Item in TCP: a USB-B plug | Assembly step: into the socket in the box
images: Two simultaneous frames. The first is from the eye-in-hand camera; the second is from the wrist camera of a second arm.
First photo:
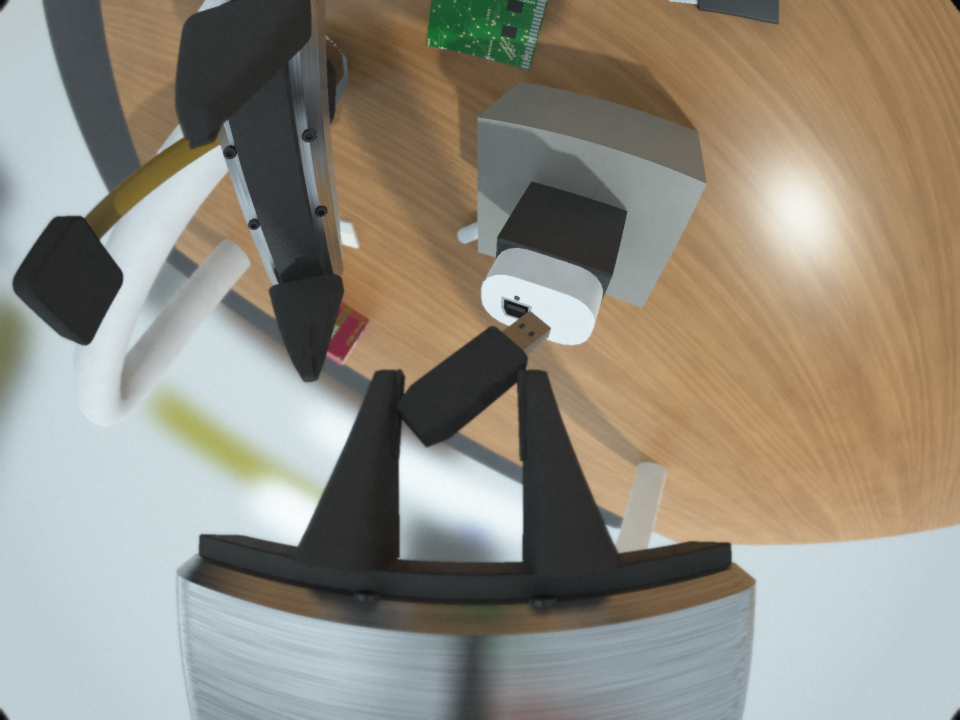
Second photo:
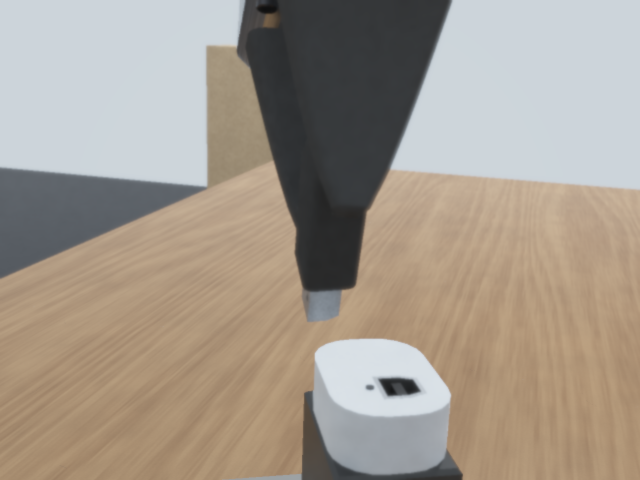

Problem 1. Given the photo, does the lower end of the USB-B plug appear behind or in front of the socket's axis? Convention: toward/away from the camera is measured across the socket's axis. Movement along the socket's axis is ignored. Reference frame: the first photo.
In front

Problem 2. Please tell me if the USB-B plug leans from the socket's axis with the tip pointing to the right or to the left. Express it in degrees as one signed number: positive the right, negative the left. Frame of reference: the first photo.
25

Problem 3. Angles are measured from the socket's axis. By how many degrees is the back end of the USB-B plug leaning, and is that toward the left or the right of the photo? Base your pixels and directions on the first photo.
25°, toward the left.

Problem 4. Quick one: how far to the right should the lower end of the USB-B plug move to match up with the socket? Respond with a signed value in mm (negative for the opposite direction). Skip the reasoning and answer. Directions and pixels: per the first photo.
-8.7
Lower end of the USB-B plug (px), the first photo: (539, 326)
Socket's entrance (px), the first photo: (515, 310)
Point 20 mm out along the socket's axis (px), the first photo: (493, 357)
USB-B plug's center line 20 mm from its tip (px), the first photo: (486, 368)
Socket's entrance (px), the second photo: (399, 386)
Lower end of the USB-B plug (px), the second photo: (320, 308)
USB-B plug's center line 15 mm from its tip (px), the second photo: (325, 259)
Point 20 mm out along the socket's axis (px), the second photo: (405, 301)
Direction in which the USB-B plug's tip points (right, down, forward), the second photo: [-0.07, 0.76, 0.65]
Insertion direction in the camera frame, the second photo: [-0.03, 0.96, 0.27]
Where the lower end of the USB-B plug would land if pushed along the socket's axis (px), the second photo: (318, 368)
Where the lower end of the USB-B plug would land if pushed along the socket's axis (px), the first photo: (553, 289)

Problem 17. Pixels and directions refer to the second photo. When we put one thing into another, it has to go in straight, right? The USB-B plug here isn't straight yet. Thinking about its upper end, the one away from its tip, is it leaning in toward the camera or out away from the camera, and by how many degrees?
In toward the camera, 25 degrees.

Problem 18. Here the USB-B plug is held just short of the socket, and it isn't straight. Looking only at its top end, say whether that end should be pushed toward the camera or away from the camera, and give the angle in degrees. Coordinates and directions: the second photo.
Away from the camera, 25°

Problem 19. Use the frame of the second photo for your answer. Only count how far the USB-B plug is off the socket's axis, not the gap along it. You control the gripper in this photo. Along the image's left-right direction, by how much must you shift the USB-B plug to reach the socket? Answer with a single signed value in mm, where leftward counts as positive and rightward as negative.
-18.6 mm
